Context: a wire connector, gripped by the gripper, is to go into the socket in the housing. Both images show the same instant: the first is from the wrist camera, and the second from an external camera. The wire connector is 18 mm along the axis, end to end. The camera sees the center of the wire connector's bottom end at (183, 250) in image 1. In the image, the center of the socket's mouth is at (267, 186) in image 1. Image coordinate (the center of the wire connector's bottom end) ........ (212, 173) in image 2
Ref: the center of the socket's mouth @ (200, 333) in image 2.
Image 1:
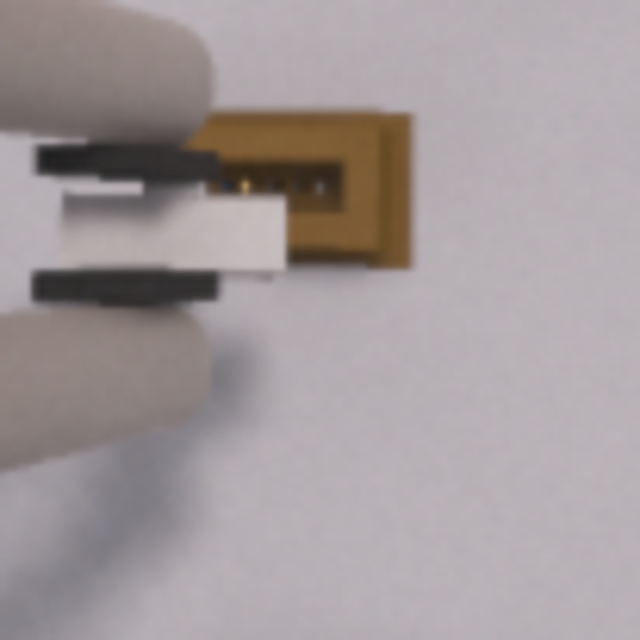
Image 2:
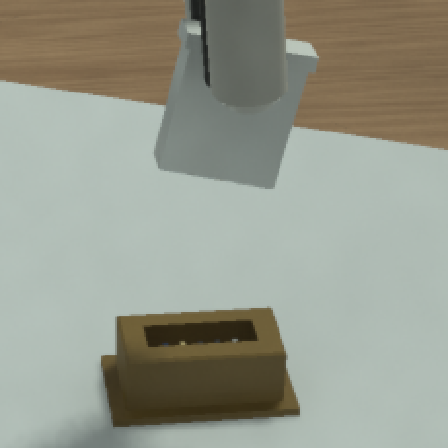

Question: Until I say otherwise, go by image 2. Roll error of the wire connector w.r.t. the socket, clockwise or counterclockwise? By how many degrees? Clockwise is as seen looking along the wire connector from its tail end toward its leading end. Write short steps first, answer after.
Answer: Across its leading end, its midline runs from (155, 163) to (269, 182)
Matched to the socket, that would run from (155, 163) to (269, 182)
So it's rolled about 0°
=> 0 degrees
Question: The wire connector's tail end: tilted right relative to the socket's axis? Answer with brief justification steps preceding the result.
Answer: Leading end at (212, 173)
10 mm back along its center line: (232, 100)
If it were straight, that would be at (215, 102)
The difference has a component of 16.9 px right
At about 7.91 px/mm, that's 16.9 / 7.91 = 2.1 mm
Its tail end leans asin(2.1 / 10) = 12° that way, so its leading end points left
=> yes
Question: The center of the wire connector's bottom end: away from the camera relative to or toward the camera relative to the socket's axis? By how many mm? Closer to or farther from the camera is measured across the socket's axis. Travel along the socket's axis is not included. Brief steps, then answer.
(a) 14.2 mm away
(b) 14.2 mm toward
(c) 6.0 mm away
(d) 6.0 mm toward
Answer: Image 2: leading end at (212, 173), socket at (200, 333)
Image 1: leading end at (183, 250), socket at (267, 186)
Let g be the gap along the axis, d the offset away from image 2's camera, and s the offset to the right in image 2
s ≈ 0.7 mm
In image 2 it looks 20.8 mm out along the axis: 0.83 g + 0.55 d = 20.8
In image 1 it looks 6.1 mm across the axis (down is positive): -1.0 d + 0.09 s = 6.1
Solving: g = 29.1 mm, d = -6.0 mm
=> d
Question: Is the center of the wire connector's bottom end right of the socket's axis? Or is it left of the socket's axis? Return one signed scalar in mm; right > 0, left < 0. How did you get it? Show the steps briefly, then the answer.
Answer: Leading end at (212, 173), socket at (200, 333)
Gap along the axis ≈ 28.9 mm
Pushed straight in, it lands at (204, 357)
Its miss has a component of 5.2 px right
Scale that way ≈ 7.1 px/mm
Offset = 5.2 / 7.1 = 0.7 mm
=> 0.7
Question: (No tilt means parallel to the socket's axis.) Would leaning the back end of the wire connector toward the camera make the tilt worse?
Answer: No
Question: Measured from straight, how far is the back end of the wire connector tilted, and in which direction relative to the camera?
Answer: 7°, away from the camera
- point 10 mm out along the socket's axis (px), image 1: (242, 184)
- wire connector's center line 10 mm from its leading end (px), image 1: (178, 240)
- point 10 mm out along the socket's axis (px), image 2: (203, 273)
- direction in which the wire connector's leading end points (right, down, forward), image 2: [-0.23, 0.83, 0.50]
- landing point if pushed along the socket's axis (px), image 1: (263, 247)
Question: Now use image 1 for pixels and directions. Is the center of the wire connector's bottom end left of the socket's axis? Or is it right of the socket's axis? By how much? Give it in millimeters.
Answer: 0.4 mm left
